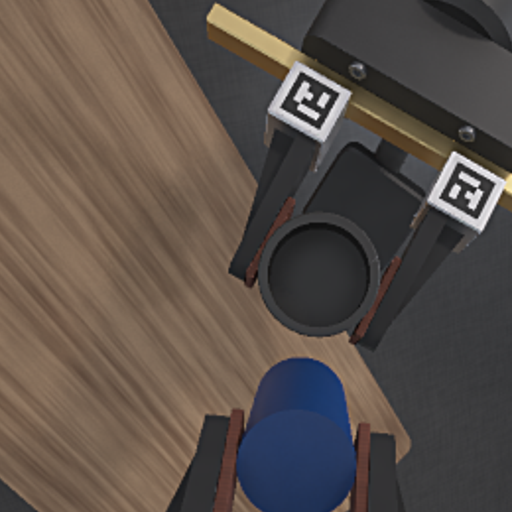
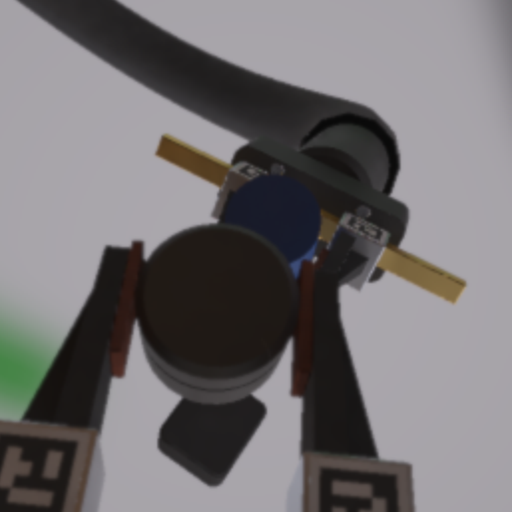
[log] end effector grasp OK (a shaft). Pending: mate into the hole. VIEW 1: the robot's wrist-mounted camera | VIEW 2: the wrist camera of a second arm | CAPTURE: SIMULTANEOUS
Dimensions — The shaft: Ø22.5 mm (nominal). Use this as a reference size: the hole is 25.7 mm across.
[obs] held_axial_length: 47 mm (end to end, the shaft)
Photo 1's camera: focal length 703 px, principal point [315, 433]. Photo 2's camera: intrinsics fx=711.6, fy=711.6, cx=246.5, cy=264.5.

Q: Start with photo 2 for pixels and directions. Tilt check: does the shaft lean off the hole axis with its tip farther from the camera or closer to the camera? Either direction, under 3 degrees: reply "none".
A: closer
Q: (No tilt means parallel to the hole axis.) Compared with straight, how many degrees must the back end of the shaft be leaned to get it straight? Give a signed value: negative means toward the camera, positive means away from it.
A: -9°
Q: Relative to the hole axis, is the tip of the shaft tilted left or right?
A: left
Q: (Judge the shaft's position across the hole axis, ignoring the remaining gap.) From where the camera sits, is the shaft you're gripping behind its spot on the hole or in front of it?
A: Behind
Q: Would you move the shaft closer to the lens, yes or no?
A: Yes
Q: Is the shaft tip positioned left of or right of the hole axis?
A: right
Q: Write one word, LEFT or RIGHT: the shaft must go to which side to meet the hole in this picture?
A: LEFT
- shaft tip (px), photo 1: [300, 401]
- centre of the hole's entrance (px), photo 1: [319, 275]
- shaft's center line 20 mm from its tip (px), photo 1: [299, 424]
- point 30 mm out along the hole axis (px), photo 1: [320, 263]
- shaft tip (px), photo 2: [273, 219]
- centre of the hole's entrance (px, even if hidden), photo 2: [213, 332]
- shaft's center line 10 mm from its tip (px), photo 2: [272, 231]
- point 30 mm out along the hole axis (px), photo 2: [209, 367]
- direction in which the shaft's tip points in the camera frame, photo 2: [-0.02, -0.24, -0.97]
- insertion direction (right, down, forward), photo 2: [0.08, -0.38, -0.92]
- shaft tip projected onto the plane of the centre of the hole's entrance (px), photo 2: [274, 215]
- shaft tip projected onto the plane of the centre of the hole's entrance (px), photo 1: [300, 400]
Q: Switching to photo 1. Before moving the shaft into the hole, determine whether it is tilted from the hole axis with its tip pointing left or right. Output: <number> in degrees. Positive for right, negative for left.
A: 0
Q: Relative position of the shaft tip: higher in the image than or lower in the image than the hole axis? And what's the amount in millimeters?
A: 31.1 mm lower
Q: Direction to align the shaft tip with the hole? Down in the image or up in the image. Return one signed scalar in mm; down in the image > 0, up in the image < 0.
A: -31.1
